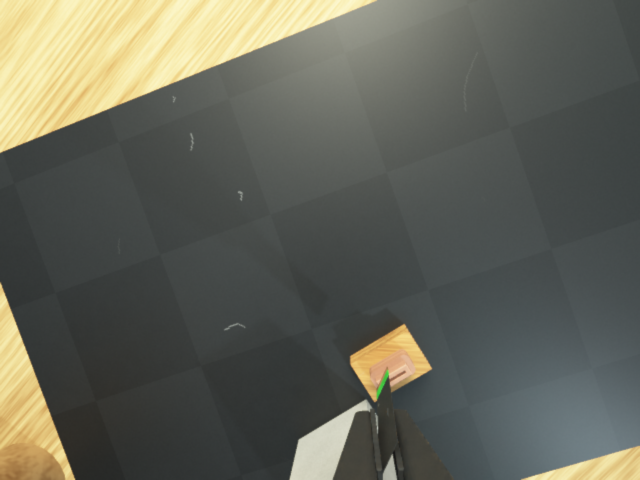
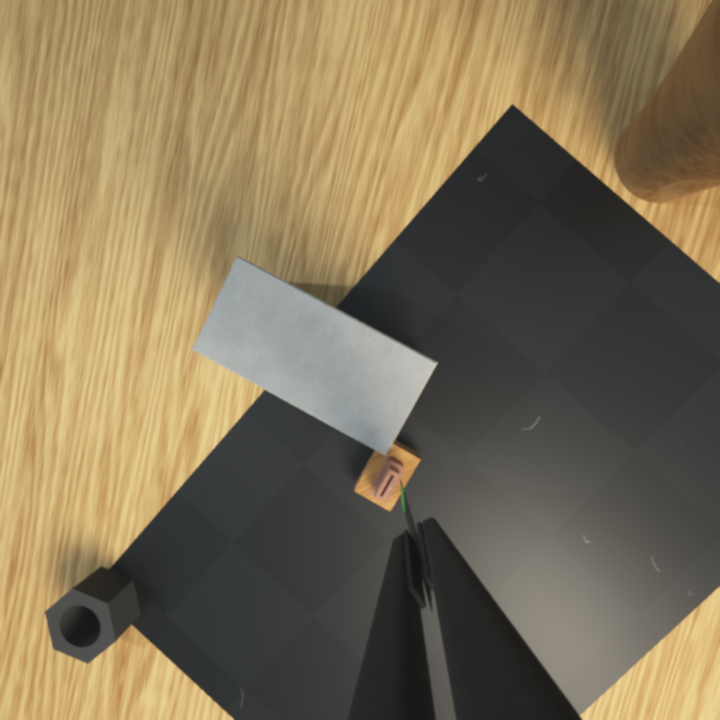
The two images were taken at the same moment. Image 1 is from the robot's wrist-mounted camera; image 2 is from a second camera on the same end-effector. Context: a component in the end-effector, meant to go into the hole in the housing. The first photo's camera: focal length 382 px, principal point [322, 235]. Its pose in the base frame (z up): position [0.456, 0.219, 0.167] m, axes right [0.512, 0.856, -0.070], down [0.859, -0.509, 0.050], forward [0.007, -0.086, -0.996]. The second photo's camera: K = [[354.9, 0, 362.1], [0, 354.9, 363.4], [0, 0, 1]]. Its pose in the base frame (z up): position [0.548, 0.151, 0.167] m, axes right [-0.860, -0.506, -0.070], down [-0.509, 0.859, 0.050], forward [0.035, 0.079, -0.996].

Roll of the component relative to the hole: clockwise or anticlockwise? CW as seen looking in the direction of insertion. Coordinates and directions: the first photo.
Anticlockwise
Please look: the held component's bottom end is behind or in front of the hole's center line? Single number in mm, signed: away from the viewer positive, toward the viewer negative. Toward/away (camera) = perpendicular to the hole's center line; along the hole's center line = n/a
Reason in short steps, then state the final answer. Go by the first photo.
The first photo: tip at [382, 378], hole at [394, 378]
The second photo: tip at [401, 490], hole at [387, 485]
Let g be the gap along the axis, d the offset away from the first photo's camera, and s the offset to the right in the first photo
s ≈ -4.4 mm
In the first photo it looks -1.2 mm out along the axis: 0.41 g + 0.91 d + 0.03 s = -1.2
In the second photo it looks 1.7 mm out along the axis: 0.37 g - 0.69 d + 0.62 s = 1.7
Solving: g = 5.3 mm, d = -3.6 mm
Answer: -3.6
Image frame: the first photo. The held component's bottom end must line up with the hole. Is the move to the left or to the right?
Right
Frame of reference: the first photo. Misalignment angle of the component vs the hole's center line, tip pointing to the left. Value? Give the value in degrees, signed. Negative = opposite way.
-2
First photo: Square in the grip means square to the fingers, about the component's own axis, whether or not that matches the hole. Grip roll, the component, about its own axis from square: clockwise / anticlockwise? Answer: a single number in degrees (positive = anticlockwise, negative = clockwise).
-29
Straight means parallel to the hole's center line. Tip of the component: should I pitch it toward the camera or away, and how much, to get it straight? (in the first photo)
Toward, 6°
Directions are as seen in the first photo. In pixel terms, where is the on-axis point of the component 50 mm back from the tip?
[387, 446]
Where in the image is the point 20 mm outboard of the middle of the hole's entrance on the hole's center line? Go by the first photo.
[401, 404]
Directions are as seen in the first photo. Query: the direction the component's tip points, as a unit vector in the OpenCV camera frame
[0.13, 0.04, 0.99]
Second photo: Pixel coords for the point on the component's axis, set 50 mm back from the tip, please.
[426, 577]
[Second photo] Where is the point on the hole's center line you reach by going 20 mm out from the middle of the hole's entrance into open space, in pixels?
[386, 507]
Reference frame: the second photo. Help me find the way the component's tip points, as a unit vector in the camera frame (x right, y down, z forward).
[-0.02, -0.10, 0.99]
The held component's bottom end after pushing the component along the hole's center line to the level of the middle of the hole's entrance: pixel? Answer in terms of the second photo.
[400, 485]
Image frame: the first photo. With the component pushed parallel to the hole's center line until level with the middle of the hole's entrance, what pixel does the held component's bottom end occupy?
[380, 372]
